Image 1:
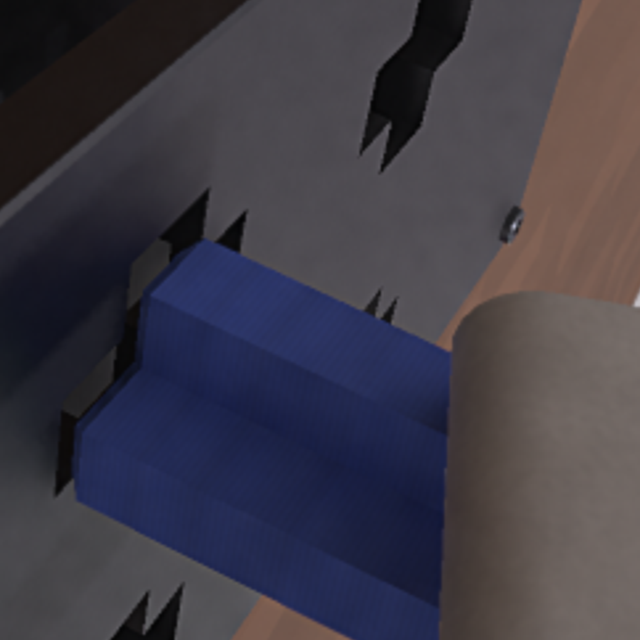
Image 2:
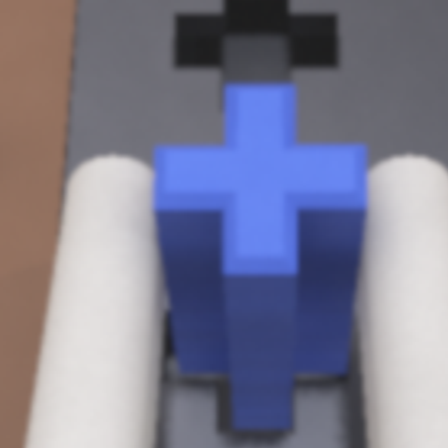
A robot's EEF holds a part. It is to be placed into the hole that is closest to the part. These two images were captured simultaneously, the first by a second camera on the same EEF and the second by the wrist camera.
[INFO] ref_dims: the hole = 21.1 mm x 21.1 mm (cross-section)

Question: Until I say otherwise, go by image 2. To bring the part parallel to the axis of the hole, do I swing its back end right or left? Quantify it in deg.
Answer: 0°
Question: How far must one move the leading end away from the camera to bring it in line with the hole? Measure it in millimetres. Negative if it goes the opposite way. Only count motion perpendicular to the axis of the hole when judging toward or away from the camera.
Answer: 1.0
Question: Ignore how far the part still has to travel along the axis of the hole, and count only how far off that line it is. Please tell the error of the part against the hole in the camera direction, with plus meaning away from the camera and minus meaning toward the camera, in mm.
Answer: -1.0 mm
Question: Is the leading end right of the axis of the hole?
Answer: Yes
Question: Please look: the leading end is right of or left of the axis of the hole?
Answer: Right
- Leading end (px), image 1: (149, 364)
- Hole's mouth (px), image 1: (156, 345)
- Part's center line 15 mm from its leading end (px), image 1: (356, 464)
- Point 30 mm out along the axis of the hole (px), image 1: (580, 551)
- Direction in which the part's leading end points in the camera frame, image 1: [-0.90, -0.39, 0.18]
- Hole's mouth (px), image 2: (255, 344)
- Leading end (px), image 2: (262, 351)
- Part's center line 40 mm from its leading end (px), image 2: (260, 188)
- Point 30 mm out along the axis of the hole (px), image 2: (254, 229)
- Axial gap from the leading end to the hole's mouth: 0.2 mm
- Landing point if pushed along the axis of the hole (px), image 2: (262, 352)
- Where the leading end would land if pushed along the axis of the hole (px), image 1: (146, 363)
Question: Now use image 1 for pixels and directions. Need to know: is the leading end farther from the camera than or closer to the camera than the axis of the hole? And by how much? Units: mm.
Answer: 0.0 mm
